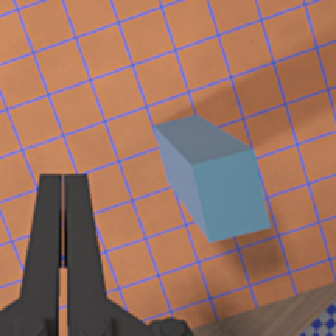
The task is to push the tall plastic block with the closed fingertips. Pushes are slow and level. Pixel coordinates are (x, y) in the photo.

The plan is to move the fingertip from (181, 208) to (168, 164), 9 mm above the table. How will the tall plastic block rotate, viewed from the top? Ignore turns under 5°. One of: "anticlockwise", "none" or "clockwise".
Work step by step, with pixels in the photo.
In the photo, it goes mostly up.
The center of mass is at (202, 168). Projected to the push's height, it's at (185, 151).
The push's line passes left of the center of mass.
Pushing up, left of the center of mass, turns it clockwise.
Answer: clockwise
